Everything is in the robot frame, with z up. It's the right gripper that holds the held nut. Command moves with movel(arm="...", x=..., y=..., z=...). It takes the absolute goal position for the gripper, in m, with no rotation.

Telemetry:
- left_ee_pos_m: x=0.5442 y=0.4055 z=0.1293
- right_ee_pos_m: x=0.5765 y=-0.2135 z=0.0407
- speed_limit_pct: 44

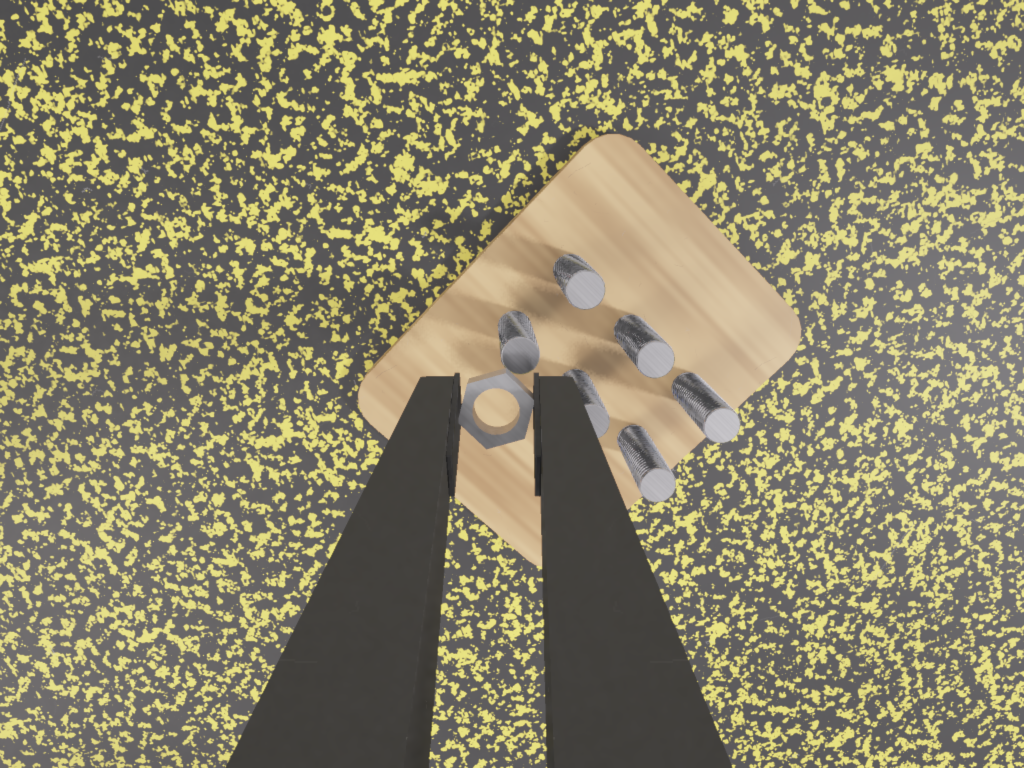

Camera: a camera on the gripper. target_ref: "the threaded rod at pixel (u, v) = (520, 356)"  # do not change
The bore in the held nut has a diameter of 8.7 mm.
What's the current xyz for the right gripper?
x=0.5765 y=-0.2135 z=0.0407
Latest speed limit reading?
44%
